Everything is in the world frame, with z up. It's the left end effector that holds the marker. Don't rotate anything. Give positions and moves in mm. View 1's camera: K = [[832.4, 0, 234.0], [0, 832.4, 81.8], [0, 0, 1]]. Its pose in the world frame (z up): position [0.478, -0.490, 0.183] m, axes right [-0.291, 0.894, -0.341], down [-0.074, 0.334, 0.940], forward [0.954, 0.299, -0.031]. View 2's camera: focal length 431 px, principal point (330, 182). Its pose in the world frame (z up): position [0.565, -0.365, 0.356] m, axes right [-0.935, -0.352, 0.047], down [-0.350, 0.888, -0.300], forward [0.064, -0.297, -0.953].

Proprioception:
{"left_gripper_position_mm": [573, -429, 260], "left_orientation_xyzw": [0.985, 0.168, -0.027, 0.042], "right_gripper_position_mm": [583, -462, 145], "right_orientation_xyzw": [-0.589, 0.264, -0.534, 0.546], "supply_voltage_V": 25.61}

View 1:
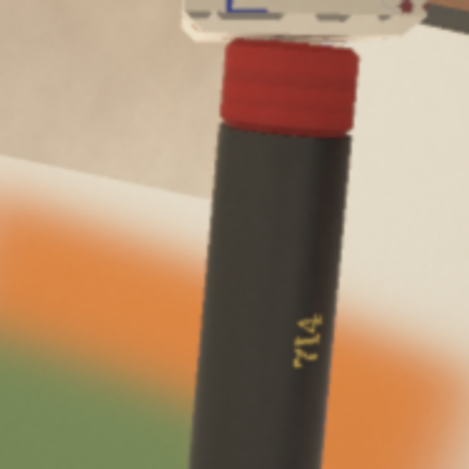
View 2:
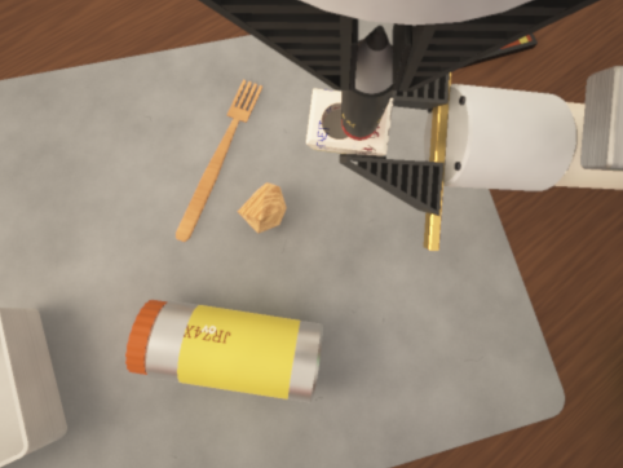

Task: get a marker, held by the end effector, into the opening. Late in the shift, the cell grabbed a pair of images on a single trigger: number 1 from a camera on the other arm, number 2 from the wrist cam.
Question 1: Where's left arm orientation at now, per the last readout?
[0.985, 0.168, -0.027, 0.042]
